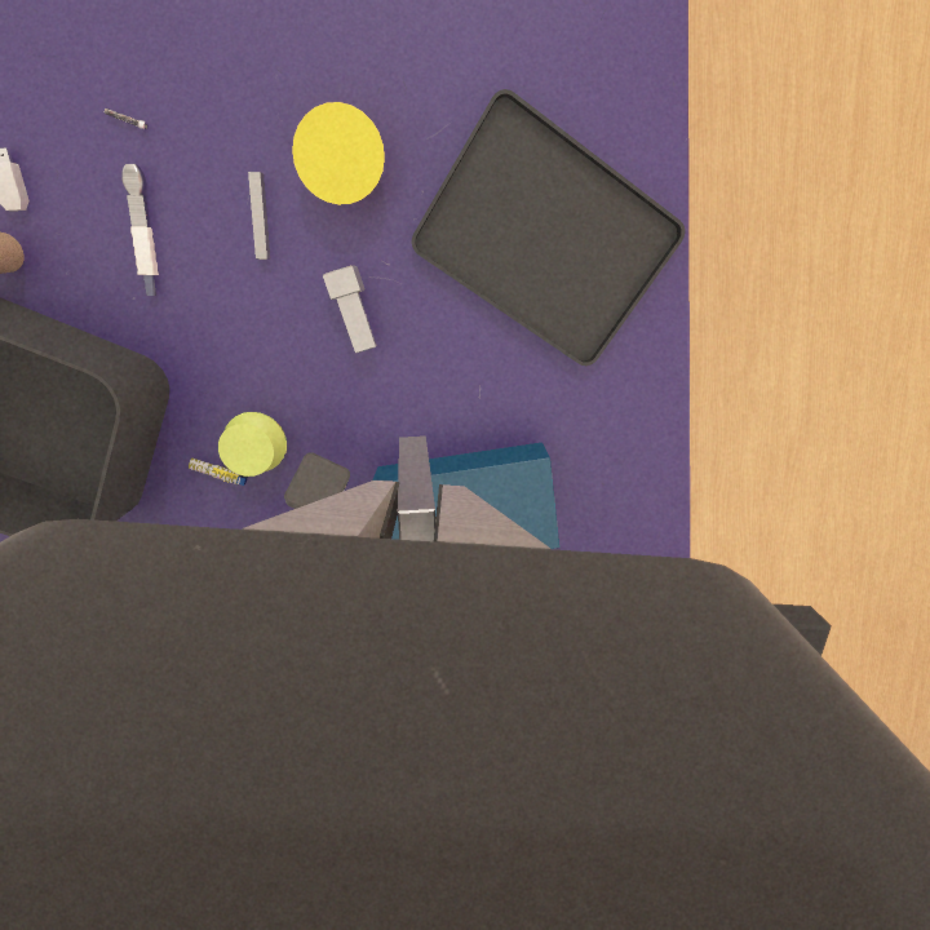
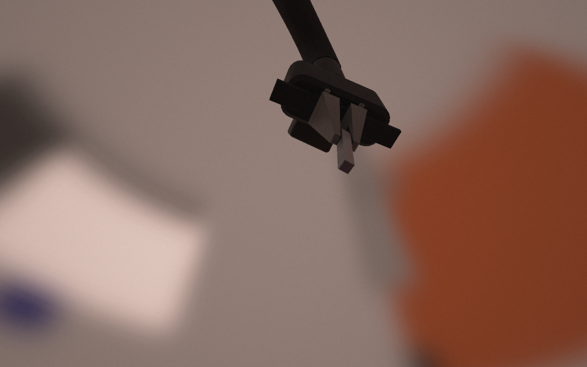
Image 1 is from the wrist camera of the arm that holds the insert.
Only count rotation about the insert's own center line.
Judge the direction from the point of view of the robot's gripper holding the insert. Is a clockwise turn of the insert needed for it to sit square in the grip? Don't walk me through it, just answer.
yes

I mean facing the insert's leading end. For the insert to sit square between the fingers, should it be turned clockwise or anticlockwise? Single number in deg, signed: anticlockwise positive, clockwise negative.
6

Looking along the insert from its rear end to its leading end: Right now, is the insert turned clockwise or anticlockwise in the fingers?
anticlockwise

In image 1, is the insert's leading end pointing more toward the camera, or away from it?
away
